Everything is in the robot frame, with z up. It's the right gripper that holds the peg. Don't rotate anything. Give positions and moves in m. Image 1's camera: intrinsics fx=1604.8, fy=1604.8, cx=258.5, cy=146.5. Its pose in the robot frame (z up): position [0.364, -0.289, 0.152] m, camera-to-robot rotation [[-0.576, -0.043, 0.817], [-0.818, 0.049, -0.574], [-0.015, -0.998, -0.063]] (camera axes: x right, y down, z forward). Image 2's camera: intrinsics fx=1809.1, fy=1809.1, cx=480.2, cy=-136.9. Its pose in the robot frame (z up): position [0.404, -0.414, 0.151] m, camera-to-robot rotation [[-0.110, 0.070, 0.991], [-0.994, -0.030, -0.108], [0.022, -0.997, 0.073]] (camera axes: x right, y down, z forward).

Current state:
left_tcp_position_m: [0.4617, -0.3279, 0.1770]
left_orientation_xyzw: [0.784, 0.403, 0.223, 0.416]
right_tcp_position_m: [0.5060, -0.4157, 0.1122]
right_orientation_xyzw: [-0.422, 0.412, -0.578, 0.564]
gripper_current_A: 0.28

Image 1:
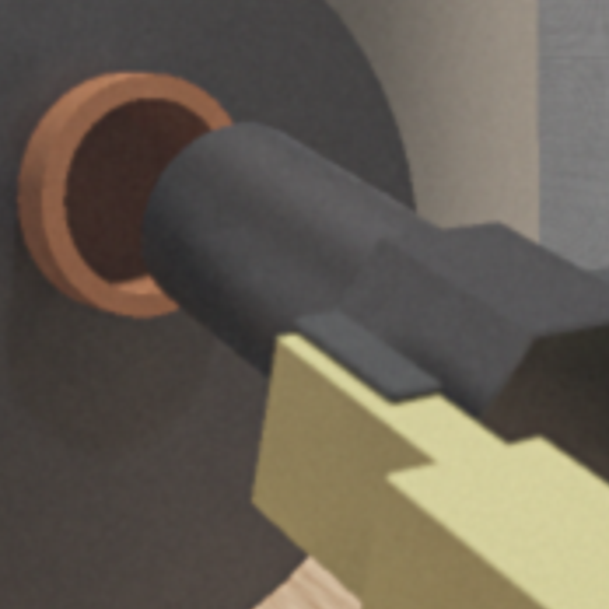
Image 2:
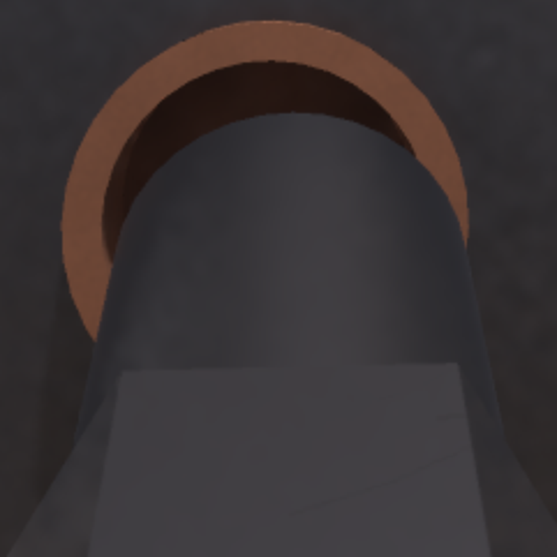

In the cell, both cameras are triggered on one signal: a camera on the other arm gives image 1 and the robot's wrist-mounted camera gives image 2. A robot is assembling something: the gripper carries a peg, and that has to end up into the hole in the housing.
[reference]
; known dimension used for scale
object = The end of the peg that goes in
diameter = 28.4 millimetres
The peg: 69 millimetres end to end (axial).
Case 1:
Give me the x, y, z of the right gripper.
[0.5060, -0.4157, 0.1122]
